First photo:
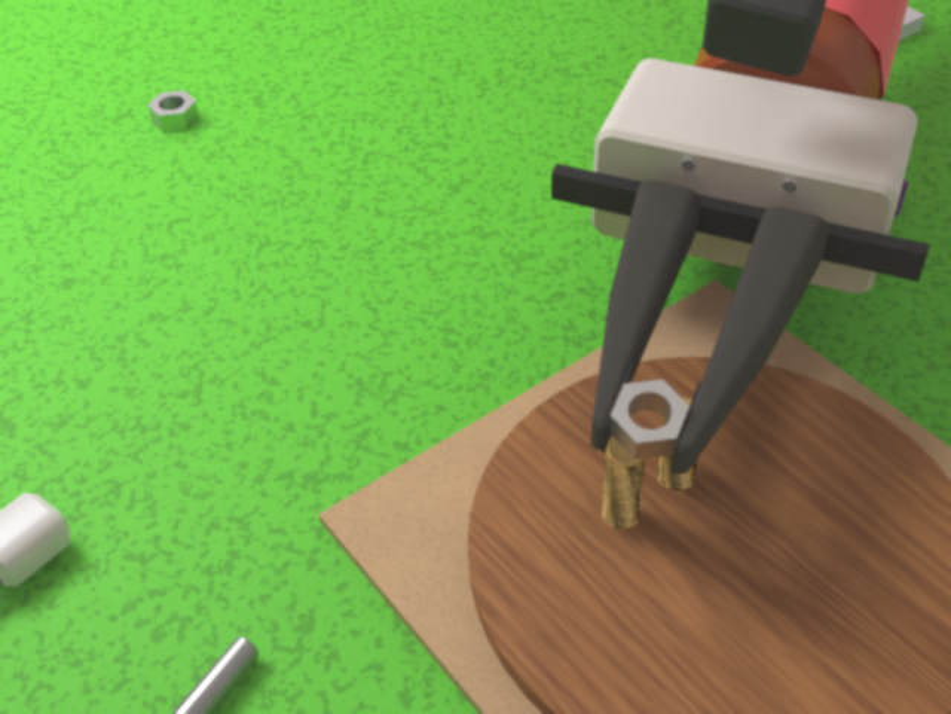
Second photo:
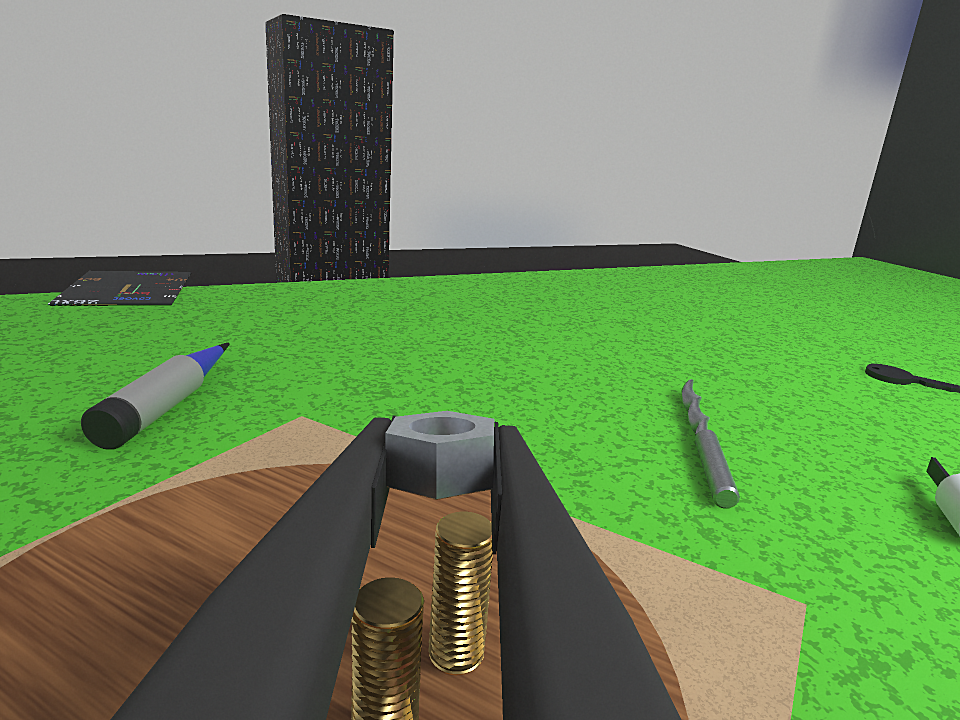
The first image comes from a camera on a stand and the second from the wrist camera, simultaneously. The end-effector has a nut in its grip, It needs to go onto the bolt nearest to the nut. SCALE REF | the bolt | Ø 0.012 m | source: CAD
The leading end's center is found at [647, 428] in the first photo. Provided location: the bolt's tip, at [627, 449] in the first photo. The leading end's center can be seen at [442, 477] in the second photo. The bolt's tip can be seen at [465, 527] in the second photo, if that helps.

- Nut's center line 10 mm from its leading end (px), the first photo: [649, 410]
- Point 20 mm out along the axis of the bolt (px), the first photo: [631, 404]
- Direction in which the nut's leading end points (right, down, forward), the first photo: [0.05, 0.55, 0.84]
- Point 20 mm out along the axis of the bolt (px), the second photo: [472, 436]
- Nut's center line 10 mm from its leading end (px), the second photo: [442, 426]
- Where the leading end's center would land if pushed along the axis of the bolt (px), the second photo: [439, 527]
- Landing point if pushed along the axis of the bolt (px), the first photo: [644, 453]
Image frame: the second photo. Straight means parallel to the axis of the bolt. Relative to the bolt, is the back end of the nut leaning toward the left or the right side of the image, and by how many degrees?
Toward the left side, 3 degrees
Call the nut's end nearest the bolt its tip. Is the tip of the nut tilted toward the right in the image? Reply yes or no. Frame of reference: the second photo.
yes
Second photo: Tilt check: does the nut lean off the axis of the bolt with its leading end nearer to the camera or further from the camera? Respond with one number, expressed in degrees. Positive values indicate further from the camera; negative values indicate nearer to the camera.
-11
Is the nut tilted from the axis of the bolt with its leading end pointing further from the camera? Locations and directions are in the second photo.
No
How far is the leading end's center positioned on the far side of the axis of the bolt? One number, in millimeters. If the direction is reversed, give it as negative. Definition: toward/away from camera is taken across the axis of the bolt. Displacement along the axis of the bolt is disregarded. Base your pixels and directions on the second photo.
0
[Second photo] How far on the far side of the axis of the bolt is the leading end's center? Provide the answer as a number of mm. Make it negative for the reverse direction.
0
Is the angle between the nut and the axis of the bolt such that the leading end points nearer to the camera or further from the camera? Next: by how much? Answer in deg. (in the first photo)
Further, 11°
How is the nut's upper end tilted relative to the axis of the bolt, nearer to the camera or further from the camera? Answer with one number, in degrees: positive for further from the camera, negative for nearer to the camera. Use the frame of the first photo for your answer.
-11
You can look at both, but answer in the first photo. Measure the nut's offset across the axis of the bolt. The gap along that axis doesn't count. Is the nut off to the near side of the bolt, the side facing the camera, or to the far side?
near
